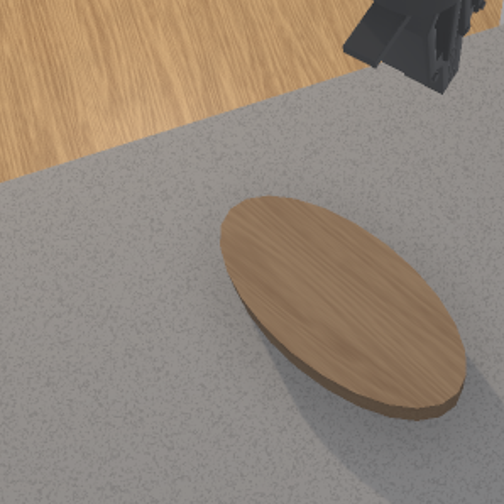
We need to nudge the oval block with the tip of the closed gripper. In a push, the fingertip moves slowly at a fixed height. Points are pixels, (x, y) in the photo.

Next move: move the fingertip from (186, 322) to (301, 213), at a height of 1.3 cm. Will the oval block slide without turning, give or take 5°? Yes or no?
No
